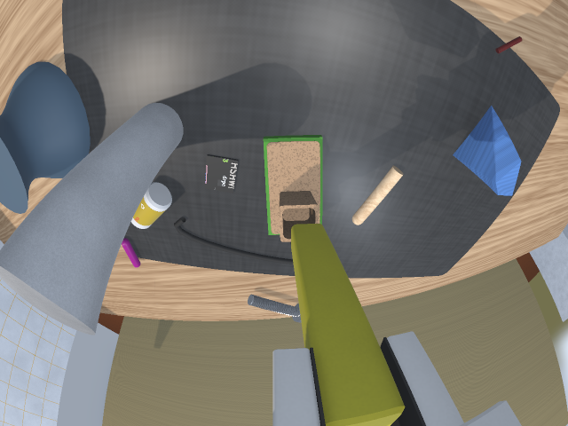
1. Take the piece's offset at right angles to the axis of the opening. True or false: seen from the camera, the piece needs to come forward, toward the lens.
True
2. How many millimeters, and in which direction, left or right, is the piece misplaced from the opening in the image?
3 mm, right
